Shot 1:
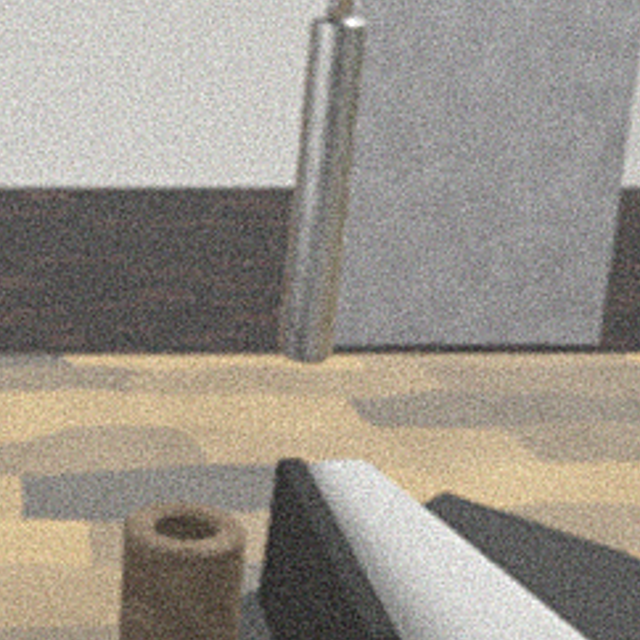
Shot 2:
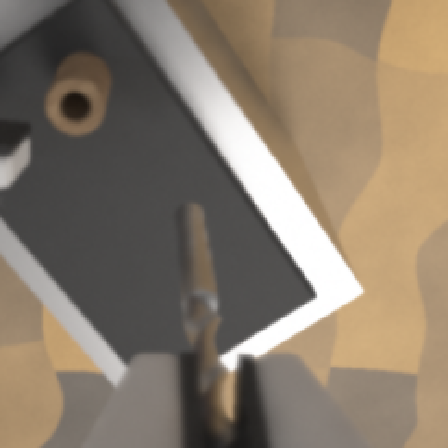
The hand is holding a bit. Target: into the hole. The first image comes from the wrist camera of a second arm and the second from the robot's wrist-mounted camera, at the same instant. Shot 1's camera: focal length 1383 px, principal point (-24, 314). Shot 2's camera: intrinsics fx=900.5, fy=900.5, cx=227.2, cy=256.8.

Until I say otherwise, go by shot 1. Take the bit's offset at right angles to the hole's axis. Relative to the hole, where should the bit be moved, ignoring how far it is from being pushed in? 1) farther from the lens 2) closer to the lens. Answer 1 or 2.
2

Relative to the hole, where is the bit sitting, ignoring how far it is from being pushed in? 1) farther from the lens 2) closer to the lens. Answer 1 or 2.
1

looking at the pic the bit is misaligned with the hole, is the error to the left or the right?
to the right

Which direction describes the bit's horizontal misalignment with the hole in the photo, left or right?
Right

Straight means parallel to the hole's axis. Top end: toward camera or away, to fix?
toward

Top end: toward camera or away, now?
away

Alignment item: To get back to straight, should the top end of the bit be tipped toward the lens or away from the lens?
The top end should be tipped 2° toward the lens.
